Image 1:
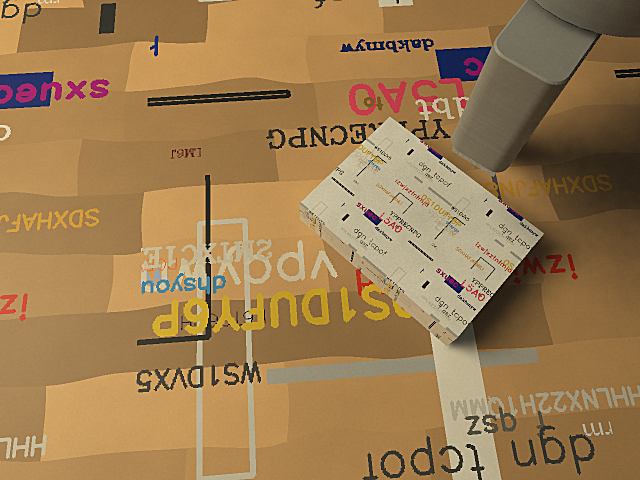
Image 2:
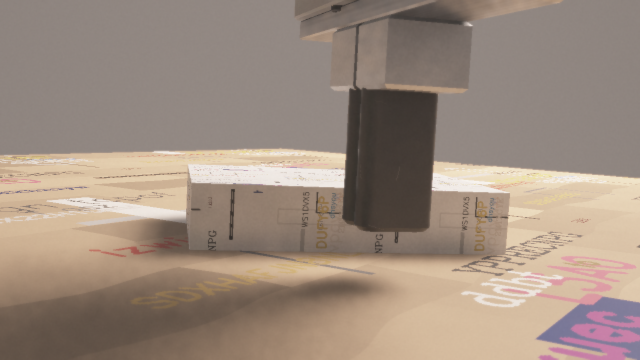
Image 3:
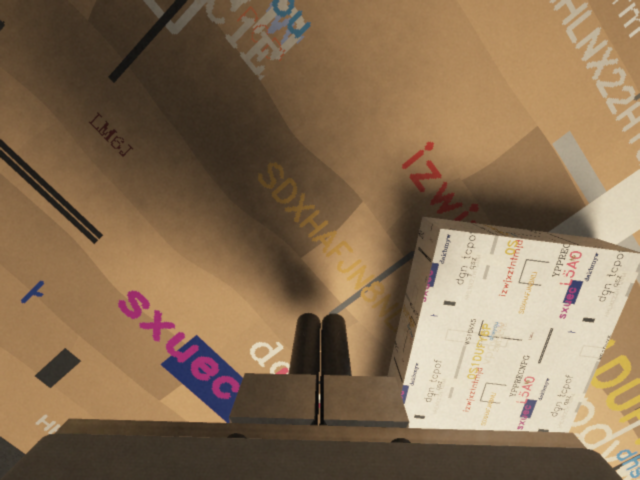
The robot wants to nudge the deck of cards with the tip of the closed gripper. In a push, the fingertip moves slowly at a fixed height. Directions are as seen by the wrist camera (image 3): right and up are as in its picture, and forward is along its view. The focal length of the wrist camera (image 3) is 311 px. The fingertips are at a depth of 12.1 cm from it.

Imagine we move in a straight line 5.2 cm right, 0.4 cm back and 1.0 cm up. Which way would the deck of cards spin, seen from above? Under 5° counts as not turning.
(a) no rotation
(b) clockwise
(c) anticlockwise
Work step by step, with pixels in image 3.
The push goes from (320, 334) to (458, 311).
In image 3, it goes mostly right.
The center of mass is at (488, 350). Projected to the push's height, it's at (493, 355).
The push's line passes above the center of mass.
Pushing right, above the center of mass, turns it clockwise.
Answer: b
